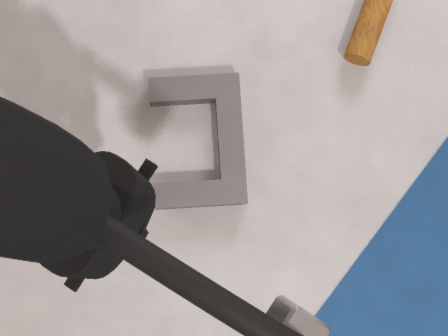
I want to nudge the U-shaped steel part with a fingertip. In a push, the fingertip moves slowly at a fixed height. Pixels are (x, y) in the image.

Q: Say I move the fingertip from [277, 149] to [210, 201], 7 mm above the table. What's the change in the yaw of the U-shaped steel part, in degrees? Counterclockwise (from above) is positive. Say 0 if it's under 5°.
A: -29

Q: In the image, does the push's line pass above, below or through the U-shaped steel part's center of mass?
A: Below it

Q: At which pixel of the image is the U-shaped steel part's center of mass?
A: [207, 140]

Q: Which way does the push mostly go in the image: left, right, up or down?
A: left
